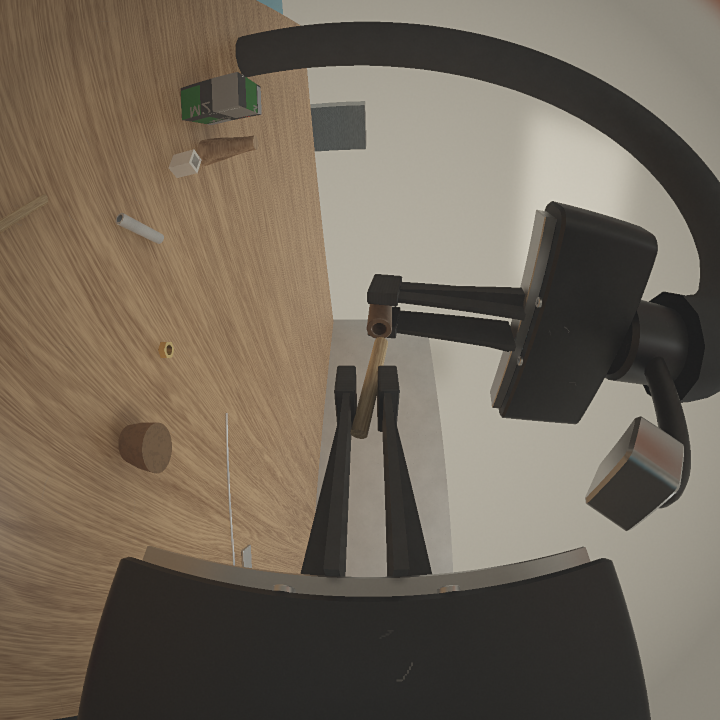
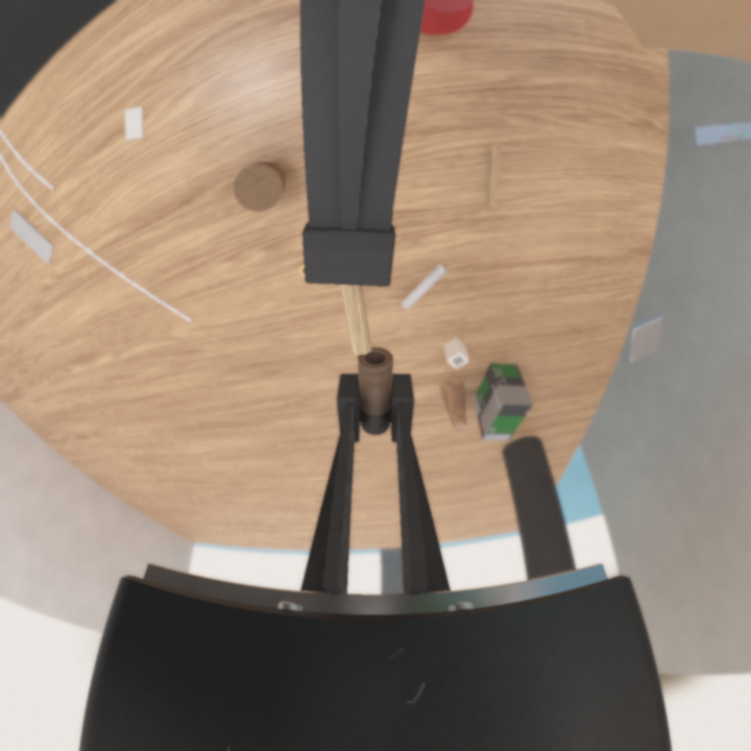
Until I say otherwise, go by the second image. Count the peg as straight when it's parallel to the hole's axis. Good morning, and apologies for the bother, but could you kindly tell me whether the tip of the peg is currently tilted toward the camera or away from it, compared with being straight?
Toward
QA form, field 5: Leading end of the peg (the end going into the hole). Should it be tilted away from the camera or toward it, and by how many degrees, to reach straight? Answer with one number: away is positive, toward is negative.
7.3°
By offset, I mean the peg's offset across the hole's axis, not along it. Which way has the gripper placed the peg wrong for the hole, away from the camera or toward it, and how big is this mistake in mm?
Toward the camera, 1.1 mm.
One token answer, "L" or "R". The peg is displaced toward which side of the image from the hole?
L
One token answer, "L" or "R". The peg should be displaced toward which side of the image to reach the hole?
R
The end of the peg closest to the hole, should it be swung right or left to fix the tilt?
It should be swung left.
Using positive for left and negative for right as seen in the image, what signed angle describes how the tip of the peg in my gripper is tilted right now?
-6.6°
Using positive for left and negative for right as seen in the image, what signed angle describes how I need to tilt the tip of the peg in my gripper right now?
6.6°
